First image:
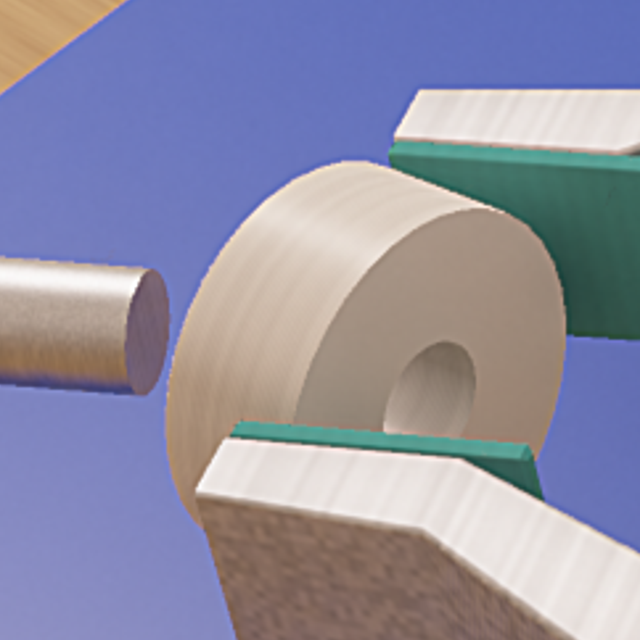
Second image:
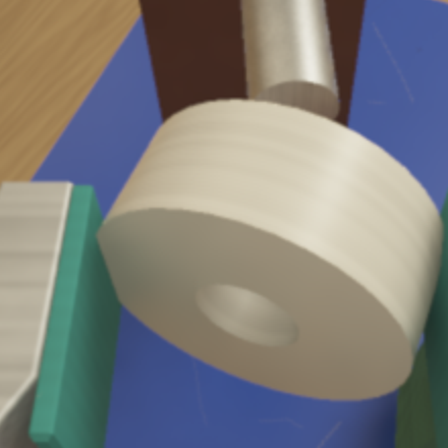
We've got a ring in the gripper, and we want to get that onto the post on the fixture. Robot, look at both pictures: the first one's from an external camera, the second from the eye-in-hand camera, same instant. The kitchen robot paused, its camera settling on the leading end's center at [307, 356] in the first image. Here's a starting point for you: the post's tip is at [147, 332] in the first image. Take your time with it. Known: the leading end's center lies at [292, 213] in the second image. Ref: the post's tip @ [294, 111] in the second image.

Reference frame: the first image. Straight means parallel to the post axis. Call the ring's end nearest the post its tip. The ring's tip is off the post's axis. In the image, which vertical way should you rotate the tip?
Down

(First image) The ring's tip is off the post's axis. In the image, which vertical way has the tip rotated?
Up

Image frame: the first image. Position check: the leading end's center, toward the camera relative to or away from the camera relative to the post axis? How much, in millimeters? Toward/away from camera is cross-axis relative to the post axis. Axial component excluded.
1.1 mm toward

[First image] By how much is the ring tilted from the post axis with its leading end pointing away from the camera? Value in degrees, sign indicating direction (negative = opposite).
21

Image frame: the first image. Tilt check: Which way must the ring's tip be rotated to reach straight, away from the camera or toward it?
The tip must be rotated 21° toward the camera.

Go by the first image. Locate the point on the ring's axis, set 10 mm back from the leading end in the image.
[402, 395]

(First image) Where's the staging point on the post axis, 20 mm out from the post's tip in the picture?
[389, 351]

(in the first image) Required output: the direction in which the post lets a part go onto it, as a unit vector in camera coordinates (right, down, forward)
[-0.98, -0.07, 0.18]

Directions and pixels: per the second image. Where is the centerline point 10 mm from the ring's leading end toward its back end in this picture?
[257, 292]

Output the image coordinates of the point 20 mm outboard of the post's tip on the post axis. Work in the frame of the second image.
[311, 266]

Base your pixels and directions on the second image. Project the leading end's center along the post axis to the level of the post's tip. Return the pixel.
[282, 111]

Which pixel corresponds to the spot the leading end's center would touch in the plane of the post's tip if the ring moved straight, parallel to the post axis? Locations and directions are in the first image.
[142, 343]
